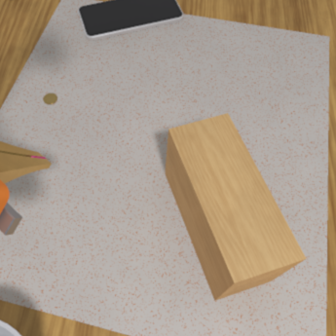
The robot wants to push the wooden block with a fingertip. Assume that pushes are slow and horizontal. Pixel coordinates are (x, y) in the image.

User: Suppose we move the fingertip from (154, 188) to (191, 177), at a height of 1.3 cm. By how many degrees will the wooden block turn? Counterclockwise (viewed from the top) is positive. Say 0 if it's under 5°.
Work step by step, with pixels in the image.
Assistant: In the image, it goes mostly right.
The center of mass is at (221, 207). Projected to the push's height, it's at (215, 219).
The push's line passes above the center of mass.
Pushing right, above the center of mass, turns it clockwise.
Answer: -8
